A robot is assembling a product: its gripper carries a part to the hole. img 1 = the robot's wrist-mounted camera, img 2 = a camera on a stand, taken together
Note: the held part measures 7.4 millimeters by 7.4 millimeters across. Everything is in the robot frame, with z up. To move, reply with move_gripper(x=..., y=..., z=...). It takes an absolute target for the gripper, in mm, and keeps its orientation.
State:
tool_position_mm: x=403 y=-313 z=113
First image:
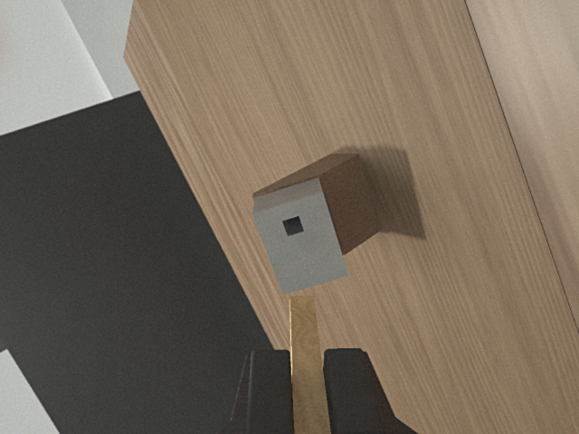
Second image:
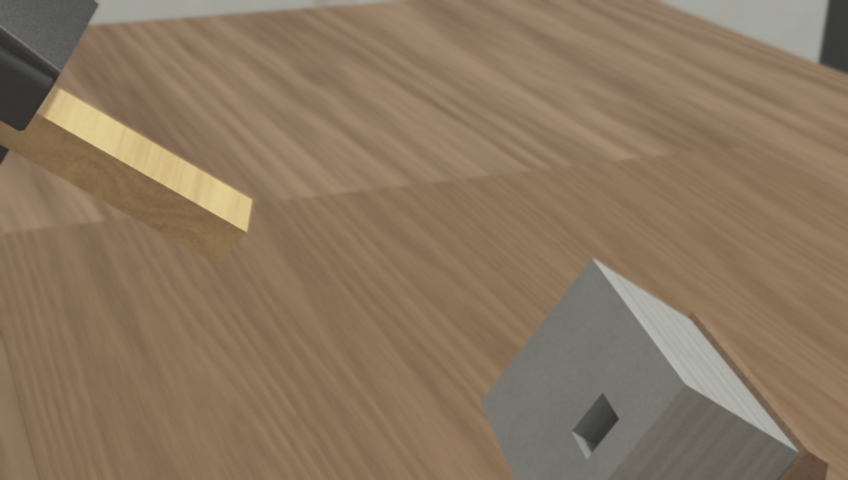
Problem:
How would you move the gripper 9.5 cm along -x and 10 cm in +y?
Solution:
move_gripper(x=308, y=-213, z=113)
